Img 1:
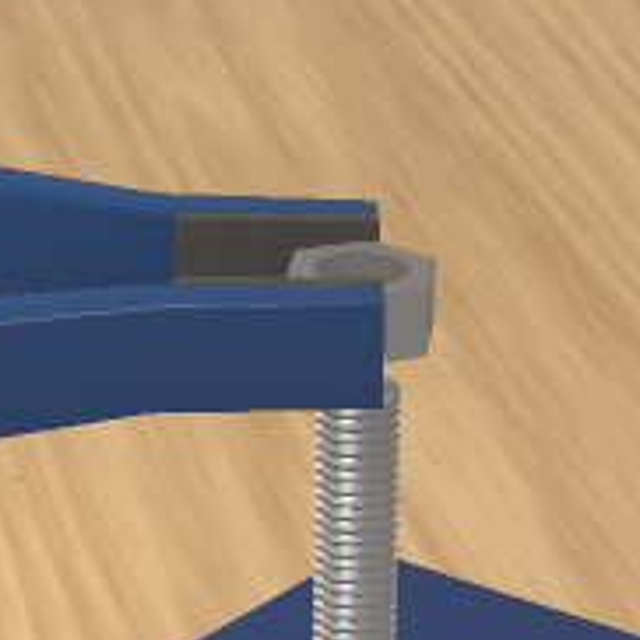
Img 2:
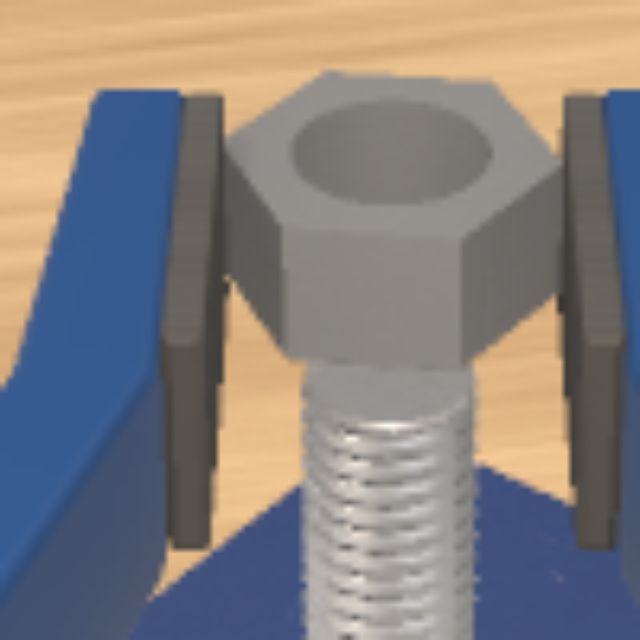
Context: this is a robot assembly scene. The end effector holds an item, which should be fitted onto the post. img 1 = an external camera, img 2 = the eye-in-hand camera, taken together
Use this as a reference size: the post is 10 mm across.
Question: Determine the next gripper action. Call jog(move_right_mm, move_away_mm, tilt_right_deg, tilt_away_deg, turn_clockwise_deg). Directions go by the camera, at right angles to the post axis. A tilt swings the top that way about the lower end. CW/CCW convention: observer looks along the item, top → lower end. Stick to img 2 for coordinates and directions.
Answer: jog(-0.1, -0.1, 0, 0, 0)
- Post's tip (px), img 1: (358, 386)
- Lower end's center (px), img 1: (359, 338)
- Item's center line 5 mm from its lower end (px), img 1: (360, 297)
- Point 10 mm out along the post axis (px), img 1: (359, 304)
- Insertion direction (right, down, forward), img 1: [-0.04, 0.90, 0.44]
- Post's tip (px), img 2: (389, 374)
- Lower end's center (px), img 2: (391, 284)
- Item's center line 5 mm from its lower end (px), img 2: (391, 207)
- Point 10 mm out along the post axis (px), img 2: (389, 222)
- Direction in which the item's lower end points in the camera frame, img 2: [0.00, 0.87, 0.49]
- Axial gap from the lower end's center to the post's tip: 6 mm
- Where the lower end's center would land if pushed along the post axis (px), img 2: (391, 374)
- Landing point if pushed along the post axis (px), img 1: (359, 386)
